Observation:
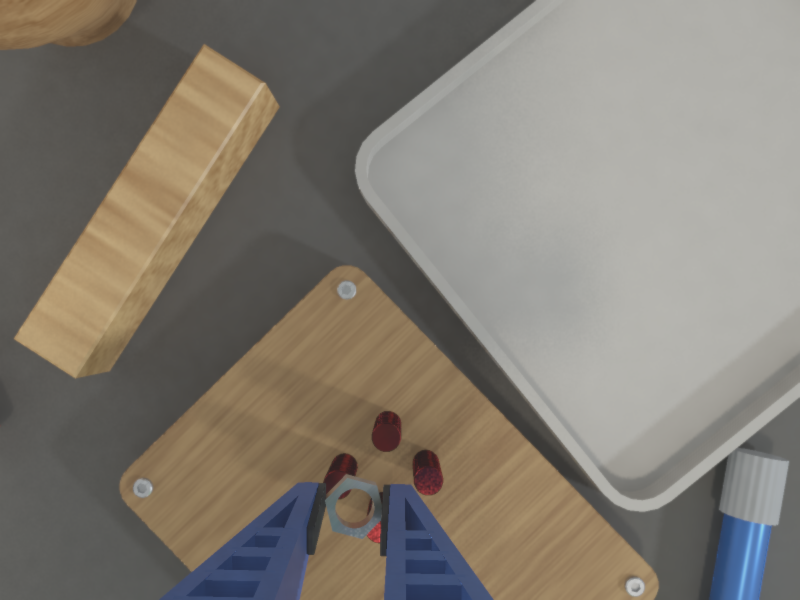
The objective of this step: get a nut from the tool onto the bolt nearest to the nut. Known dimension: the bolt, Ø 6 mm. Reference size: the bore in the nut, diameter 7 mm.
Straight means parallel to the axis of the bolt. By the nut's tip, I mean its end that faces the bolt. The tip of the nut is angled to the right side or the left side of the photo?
It is angled to the left side.
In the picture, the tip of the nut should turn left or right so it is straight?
right
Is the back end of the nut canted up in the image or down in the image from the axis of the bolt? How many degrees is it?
Up, 4 degrees
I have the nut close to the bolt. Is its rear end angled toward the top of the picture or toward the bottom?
Top
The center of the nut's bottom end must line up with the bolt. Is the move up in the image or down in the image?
Up
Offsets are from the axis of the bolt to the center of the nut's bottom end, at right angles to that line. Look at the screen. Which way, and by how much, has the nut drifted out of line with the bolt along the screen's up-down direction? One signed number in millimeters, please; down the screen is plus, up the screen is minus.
+1.3 mm
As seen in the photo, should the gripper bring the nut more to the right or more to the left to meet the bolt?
It should bring it more to the left.
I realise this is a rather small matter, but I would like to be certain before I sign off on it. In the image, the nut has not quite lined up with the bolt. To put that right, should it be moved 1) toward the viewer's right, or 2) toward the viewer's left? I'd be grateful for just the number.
2
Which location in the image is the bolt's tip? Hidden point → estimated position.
[337, 485]
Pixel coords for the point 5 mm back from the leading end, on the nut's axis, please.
[354, 508]
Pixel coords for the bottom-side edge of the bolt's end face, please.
[337, 500]
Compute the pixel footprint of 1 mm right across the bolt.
5.1
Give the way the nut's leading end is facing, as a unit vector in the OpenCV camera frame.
[-0.11, 0.09, 0.99]
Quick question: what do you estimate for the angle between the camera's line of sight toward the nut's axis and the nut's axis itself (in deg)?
10 degrees
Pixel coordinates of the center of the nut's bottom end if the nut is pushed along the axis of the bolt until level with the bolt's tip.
[356, 491]
